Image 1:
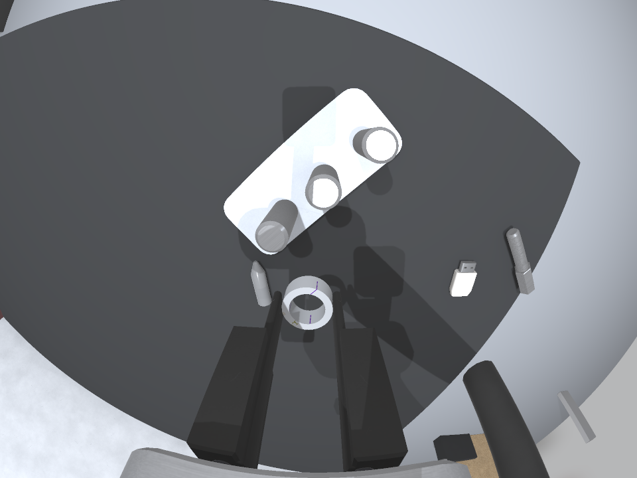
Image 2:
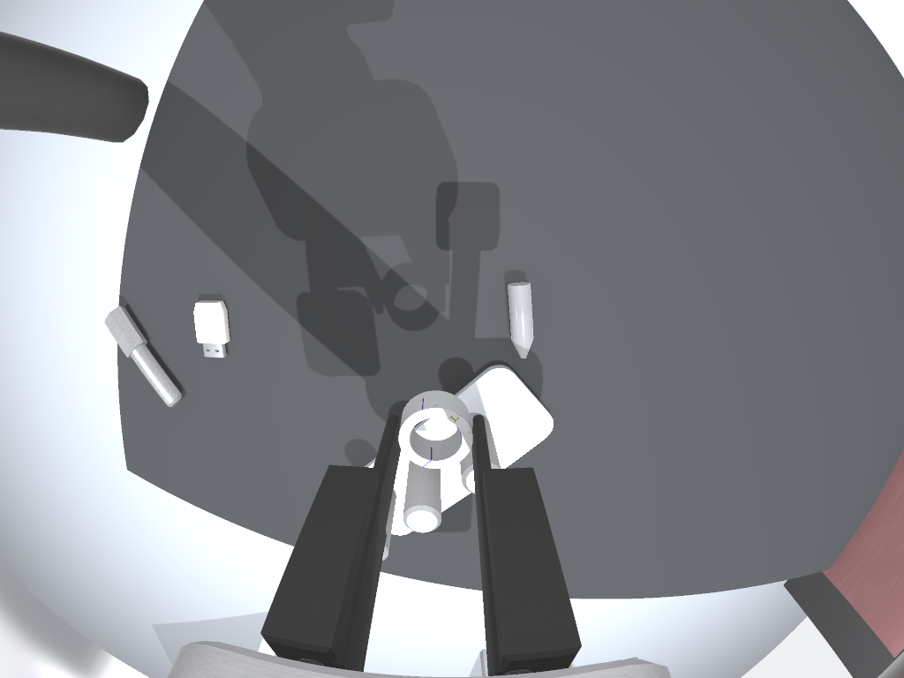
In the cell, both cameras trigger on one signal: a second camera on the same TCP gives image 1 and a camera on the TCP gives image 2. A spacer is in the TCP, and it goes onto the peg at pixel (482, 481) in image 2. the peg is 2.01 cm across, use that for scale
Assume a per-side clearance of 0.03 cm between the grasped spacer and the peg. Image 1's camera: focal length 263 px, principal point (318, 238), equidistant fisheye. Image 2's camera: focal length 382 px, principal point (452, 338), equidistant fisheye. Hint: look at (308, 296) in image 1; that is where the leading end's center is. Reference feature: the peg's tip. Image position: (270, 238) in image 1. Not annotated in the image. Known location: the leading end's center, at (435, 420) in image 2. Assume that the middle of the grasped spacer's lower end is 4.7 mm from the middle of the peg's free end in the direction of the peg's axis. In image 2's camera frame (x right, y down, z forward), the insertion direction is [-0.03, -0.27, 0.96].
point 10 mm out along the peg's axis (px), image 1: (267, 245)
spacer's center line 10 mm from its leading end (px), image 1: (307, 305)
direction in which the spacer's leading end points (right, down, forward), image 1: [0.03, -0.31, 0.95]
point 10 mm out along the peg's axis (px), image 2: (484, 493)
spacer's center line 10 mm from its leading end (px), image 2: (435, 433)
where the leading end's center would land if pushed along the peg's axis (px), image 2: (435, 415)
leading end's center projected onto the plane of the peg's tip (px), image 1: (309, 292)
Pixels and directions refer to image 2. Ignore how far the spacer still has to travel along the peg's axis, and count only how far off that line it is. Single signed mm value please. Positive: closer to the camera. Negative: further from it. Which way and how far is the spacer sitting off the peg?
38.1
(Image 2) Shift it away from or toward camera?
Away
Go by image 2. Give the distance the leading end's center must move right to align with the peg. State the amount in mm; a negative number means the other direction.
18.2
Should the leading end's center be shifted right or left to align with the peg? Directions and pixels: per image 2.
right
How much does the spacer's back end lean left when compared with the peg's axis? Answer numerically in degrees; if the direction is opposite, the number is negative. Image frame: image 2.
0.3
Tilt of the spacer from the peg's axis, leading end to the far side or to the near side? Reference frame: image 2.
near side
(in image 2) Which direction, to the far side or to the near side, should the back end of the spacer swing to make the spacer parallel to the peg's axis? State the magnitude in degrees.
3.8° to the near side
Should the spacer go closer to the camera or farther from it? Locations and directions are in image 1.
Closer
